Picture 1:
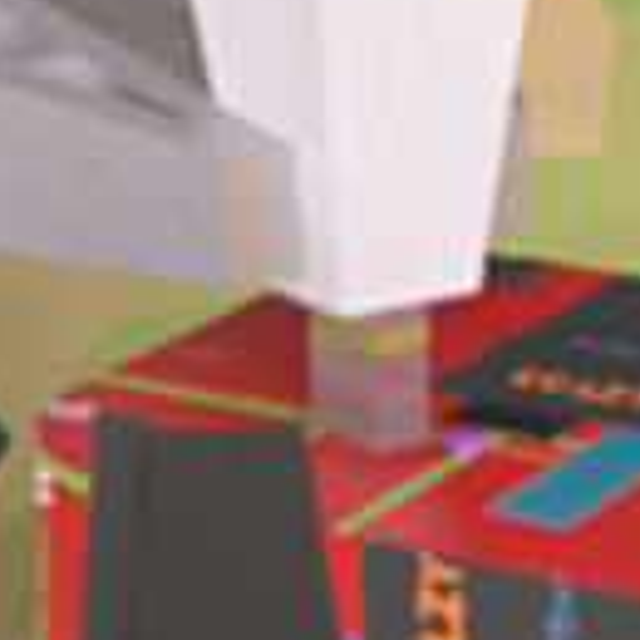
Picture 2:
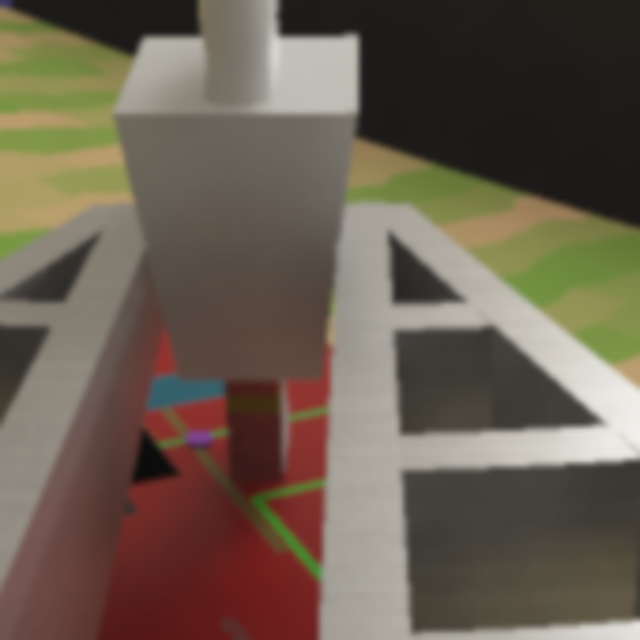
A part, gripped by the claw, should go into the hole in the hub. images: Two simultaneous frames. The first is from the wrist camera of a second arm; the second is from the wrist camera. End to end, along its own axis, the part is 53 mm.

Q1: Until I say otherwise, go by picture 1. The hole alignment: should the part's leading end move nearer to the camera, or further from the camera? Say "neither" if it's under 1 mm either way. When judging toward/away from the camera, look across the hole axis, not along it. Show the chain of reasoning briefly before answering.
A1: Picture 1: leading end at (370, 434), hole at (510, 419)
Picture 2: leading end at (260, 459), hole at (130, 455)
Let g be the gap along the axis, d the offset away from picture 1's camera, and s the offset to the right in picture 1
s ≈ -8.4 mm
In picture 1 it looks -0.9 mm out along the axis: 0.94 g + 0.33 d + 0.01 s = -0.9
In picture 2 it looks 9.0 mm across the axis (right is positive): -0.68 d - 0.73 s = 9.0
Solving: g = 0.6 mm, d = -4.2 mm
Answer: further

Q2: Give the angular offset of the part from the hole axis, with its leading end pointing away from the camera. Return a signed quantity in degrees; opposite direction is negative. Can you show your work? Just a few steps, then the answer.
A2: Leading end at (370, 434)
20 mm back along its center line: (360, 106)
If it were straight, that would be at (365, 109)
The difference has a component of 2.6 px further from the camera
At about 4.39 px/mm, that's 2.6 / 4.39 = 0.6 mm
Its tail end leans asin(0.6 / 20) = 2° that way, so its leading end points nearer to the camera
Answer: -2

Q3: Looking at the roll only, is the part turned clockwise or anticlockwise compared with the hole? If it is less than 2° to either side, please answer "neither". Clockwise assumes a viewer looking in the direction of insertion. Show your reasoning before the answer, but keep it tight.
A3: Across its leading end, its midline runs from (344, 440) to (396, 428)
Matched to the hole, that would run from (354, 443) to (386, 425)
So it's rolled about 26° clockwise
Answer: clockwise
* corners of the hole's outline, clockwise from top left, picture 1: (434, 419), (472, 397), (586, 419), (549, 442)
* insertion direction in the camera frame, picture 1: [0.02, 0.99, 0.15]
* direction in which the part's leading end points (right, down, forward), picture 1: [0.03, 0.99, 0.12]
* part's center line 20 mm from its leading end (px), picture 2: (248, 204)
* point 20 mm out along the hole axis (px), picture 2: (113, 201)
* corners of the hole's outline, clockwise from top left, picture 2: (82, 437), (142, 426), (180, 474), (116, 487)
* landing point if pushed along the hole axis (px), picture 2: (260, 466)
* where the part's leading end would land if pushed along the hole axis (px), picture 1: (370, 443)
